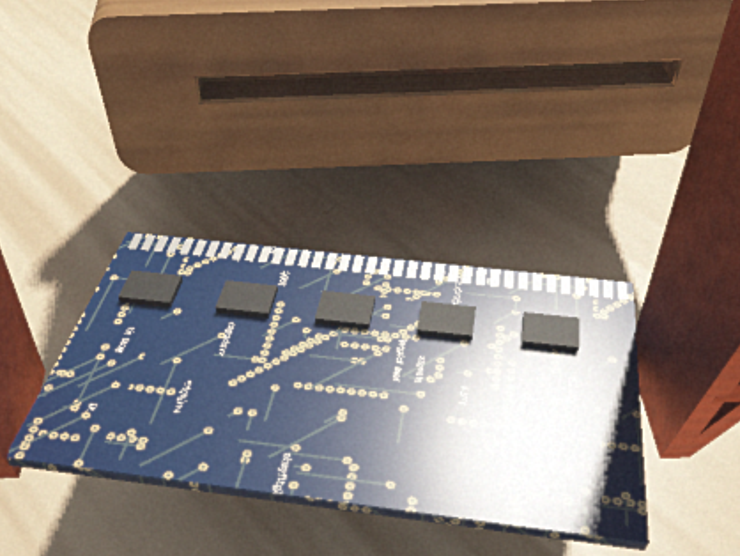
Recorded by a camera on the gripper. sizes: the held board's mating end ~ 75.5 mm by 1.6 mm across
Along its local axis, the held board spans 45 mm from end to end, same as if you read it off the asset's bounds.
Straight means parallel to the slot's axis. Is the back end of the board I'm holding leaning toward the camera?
Yes.
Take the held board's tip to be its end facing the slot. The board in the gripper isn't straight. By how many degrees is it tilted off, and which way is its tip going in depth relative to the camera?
4°, tip away from the camera
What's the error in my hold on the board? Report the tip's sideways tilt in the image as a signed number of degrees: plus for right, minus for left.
12°
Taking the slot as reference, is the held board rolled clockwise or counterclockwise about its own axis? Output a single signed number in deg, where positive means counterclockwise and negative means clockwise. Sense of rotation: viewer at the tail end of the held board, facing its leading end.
0
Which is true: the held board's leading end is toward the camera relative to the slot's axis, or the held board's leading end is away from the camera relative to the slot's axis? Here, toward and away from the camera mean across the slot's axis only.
Away
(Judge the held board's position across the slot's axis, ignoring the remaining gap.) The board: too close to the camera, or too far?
Too far
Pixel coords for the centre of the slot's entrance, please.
(439,81)
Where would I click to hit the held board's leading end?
(371,260)
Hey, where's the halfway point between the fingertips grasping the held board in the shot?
(339,413)
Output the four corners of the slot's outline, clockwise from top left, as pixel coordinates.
(197,79), (679,61), (672,84), (200,101)
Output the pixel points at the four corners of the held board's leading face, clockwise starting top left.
(137,232), (621,280), (618,289), (140,241)
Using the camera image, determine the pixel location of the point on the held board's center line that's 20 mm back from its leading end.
(349,353)
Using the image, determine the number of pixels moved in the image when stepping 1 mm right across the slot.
6.3
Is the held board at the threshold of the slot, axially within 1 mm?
No
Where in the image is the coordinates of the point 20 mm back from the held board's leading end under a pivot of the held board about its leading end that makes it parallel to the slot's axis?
(382,357)
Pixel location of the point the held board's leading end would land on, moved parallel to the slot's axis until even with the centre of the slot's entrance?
(359,140)
